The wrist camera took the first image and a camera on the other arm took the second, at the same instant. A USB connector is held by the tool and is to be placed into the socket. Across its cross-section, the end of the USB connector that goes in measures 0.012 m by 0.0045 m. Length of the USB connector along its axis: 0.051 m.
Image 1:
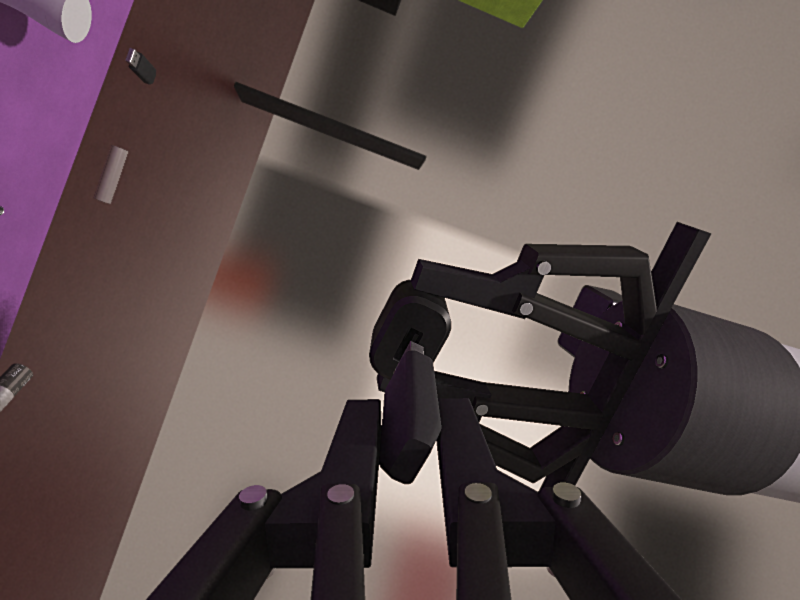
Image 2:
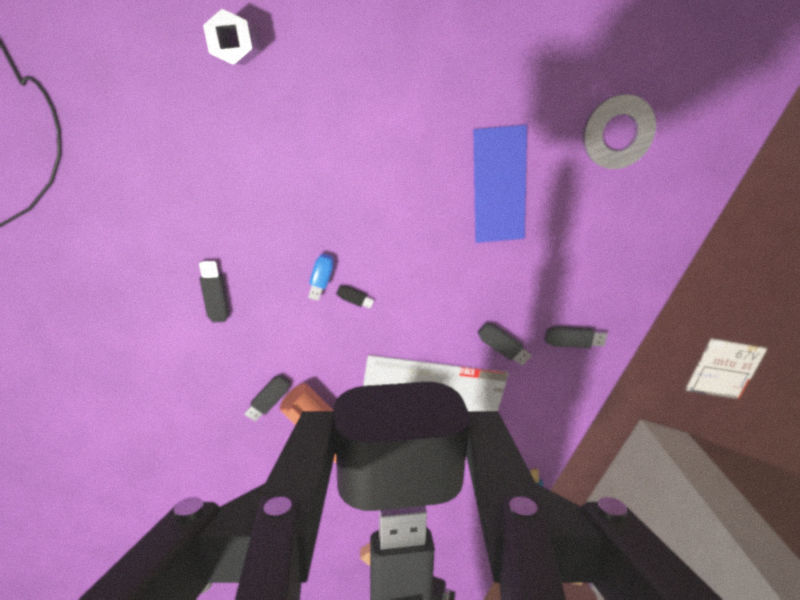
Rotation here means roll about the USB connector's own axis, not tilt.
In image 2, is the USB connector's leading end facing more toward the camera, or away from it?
toward
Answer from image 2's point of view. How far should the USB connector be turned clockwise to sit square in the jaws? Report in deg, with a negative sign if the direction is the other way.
+27
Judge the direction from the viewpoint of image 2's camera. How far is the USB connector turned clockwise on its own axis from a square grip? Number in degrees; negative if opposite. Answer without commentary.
-27
